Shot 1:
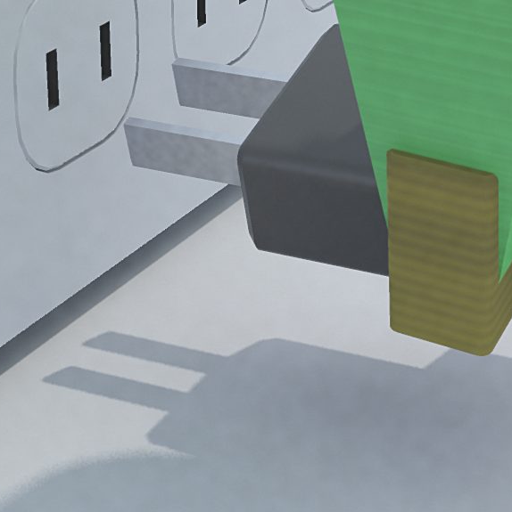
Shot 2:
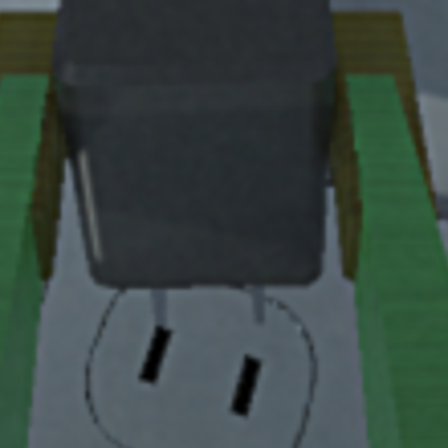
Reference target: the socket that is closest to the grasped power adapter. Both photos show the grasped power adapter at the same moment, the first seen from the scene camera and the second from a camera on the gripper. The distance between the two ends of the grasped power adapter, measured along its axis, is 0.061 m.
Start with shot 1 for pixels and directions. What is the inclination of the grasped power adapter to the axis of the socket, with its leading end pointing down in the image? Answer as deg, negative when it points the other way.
-0.8

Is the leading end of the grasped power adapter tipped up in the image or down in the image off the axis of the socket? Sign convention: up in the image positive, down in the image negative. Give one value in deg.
+0.8
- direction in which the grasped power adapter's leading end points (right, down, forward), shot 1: [-0.85, -0.21, 0.48]
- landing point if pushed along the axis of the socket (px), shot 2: x=212, y=337
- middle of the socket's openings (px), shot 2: x=200, y=369
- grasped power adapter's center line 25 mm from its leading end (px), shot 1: x=340, y=142
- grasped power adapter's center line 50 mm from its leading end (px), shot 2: x=196, y=70
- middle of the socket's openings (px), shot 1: x=79, y=65
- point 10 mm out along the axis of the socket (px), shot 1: x=149, y=75
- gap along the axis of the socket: 10.5 mm
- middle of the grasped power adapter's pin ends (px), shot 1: x=152, y=110

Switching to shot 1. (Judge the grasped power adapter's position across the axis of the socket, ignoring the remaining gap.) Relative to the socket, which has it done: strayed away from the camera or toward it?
away

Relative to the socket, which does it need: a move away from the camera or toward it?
toward

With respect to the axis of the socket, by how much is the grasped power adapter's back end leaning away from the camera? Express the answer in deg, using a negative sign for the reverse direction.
+0.3
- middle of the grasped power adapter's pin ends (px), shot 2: x=210, y=300
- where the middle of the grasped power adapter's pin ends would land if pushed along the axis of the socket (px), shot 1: x=79, y=99

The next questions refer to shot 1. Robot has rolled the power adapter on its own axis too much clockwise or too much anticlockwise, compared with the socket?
anticlockwise

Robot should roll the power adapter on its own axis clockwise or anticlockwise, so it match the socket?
clockwise

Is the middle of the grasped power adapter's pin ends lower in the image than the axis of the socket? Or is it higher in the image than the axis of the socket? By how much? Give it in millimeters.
lower, 4.2 mm

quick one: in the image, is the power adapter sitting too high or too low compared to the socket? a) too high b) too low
b

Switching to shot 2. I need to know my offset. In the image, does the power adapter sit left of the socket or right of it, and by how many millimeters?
Right of it, 2.0 mm

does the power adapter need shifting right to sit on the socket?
no
